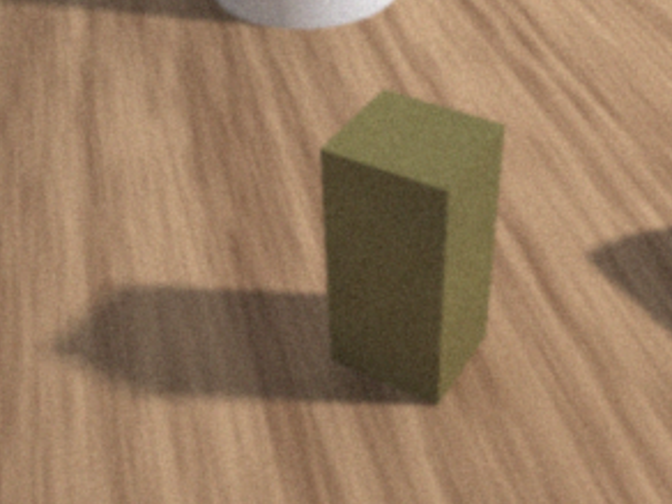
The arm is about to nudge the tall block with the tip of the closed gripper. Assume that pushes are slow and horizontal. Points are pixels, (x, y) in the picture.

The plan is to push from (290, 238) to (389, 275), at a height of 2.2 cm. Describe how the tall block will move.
It slides along with almost no turn.

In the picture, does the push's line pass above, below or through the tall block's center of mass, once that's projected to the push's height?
Through it
